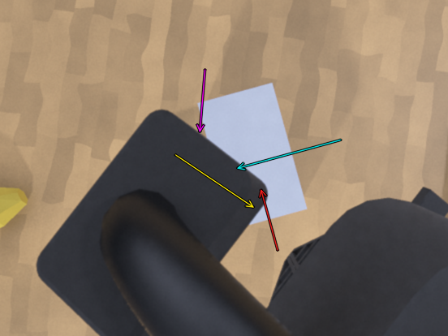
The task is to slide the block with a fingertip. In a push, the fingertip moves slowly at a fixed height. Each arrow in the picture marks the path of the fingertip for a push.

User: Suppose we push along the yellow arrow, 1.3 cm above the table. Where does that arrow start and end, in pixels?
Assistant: From [175, 154] to [253, 206]

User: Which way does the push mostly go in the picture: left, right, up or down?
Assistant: right

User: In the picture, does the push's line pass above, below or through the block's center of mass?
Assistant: Below it

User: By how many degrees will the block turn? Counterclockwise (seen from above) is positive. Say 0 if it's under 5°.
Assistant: 30
